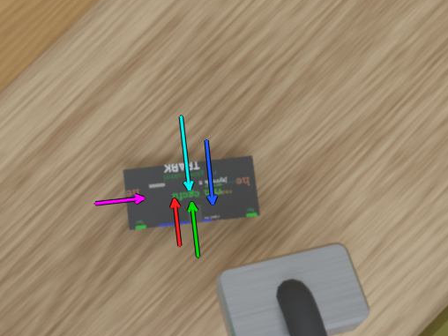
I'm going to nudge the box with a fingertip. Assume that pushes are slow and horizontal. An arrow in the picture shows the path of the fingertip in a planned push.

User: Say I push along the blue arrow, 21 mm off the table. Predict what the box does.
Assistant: It slides, and turns clockwise by about 35° (seen from above).
